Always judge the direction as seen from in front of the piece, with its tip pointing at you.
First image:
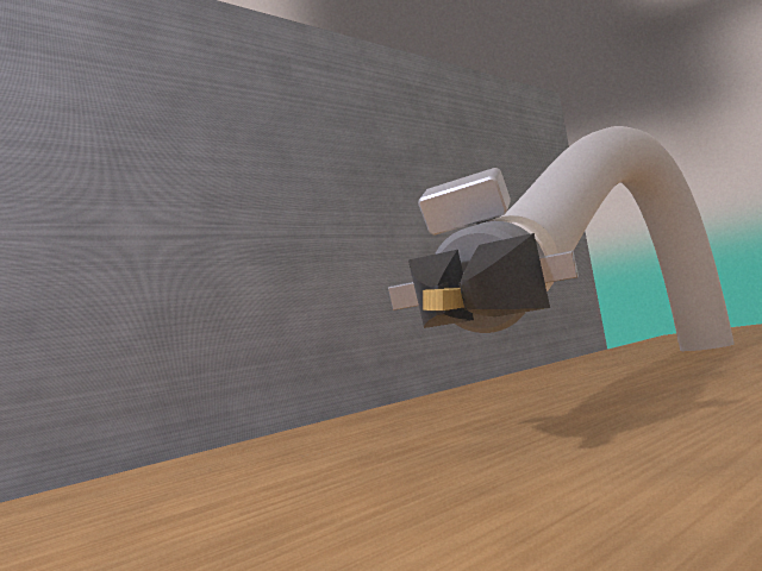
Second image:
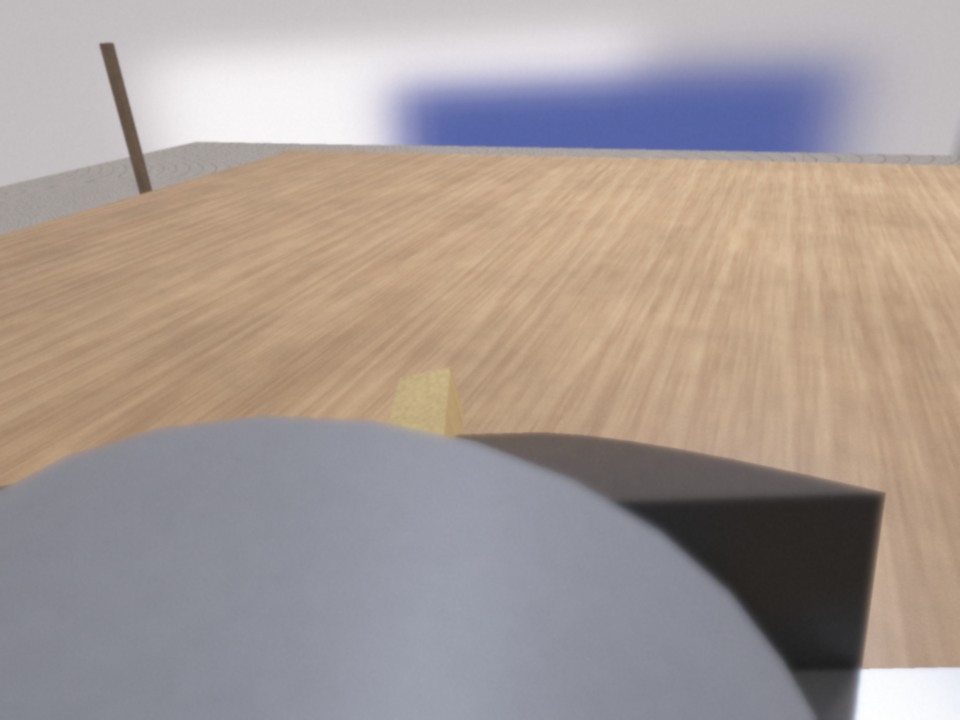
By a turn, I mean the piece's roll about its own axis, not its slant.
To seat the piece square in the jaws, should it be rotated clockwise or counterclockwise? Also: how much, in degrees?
11 degrees counterclockwise
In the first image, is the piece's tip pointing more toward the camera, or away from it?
Toward
